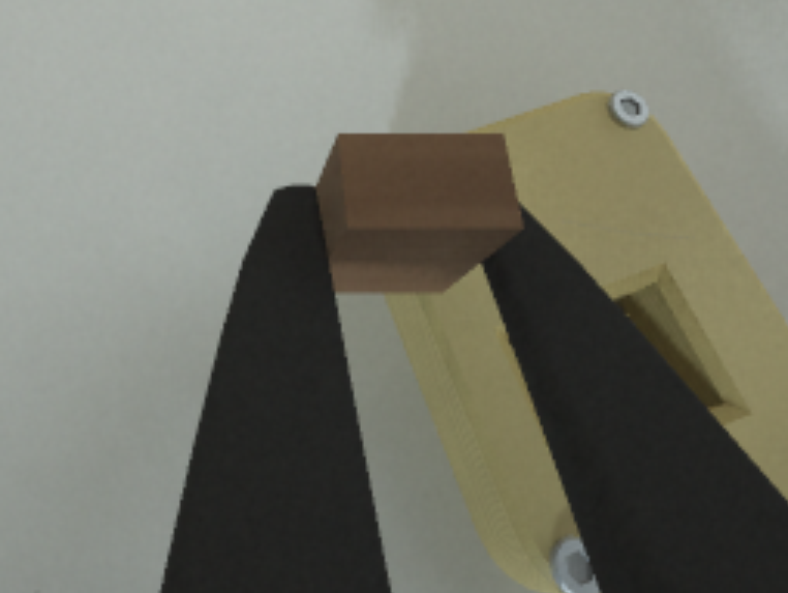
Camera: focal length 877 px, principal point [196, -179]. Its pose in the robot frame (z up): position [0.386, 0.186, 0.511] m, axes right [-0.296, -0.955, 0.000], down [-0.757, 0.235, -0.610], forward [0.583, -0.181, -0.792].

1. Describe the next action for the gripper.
Roll the gripped part 17.2° counterclockwise, as seen from its back end. Shift the gripped part 36.6 mm right and 15.1 mm down in the image. Then push it straight in.
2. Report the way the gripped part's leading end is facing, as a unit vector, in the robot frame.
[0.00, 0.01, -1.00]
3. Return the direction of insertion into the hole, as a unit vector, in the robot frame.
[0.00, 0.00, -1.00]
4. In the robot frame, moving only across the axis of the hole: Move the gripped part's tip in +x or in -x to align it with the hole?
-x
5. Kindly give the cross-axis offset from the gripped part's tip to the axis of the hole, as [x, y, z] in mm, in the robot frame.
[-25.3, -30.4, 0.0]
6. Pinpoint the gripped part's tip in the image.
[370, 254]
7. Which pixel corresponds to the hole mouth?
[619, 369]
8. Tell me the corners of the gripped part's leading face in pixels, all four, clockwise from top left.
[302, 217], [430, 217], [442, 293], [307, 293]
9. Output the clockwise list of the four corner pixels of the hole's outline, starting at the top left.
[511, 337], [661, 279], [731, 403], [572, 470]
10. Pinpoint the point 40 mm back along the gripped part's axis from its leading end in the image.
[426, 182]
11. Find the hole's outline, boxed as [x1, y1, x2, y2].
[511, 279, 731, 470]
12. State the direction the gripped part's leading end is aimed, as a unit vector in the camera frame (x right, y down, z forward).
[-0.01, 0.61, 0.79]
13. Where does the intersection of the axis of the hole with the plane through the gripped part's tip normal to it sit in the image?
[630, 366]
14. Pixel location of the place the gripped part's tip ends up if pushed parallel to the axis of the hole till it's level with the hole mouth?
[366, 260]
